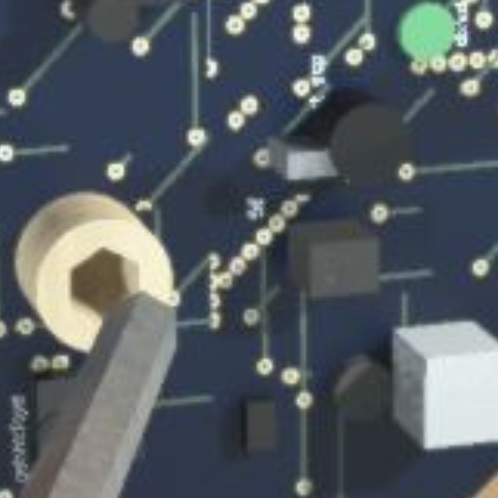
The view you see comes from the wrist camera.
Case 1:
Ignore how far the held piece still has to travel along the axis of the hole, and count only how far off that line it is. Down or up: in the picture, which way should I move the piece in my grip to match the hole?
down
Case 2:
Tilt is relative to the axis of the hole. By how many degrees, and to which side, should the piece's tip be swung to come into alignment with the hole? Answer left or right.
22.7 degrees, left
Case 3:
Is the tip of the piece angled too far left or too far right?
Too far right
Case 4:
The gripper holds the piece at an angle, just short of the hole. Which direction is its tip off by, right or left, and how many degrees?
Right, 22.7 degrees
